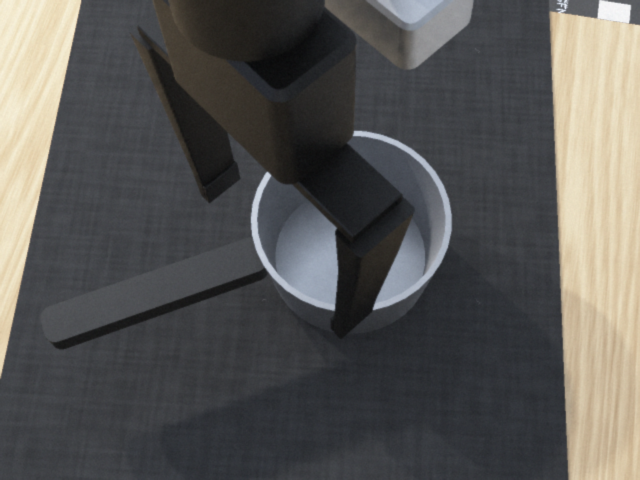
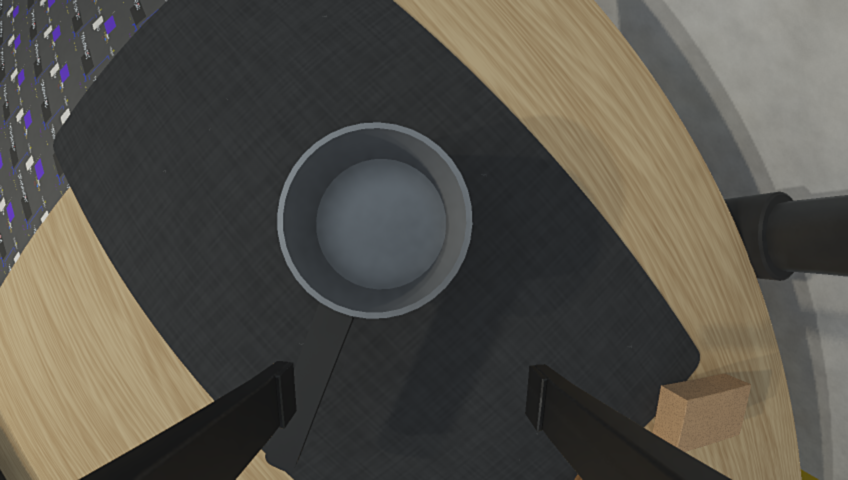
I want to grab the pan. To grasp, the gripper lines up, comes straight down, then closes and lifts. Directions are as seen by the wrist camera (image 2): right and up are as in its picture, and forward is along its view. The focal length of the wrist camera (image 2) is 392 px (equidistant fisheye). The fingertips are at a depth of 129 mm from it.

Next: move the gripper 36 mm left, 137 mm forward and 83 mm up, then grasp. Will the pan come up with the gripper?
No.

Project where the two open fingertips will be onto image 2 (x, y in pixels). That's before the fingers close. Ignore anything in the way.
(306, 197) and (424, 198)

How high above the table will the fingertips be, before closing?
17 mm

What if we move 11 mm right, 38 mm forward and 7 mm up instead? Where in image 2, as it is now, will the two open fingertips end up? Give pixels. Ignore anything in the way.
(344, 343) and (529, 344)

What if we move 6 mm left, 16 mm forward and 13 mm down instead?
(297, 400) and (501, 404)

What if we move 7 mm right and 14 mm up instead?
(312, 352) and (548, 353)

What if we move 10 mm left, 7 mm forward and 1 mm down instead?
(277, 380) and (497, 386)
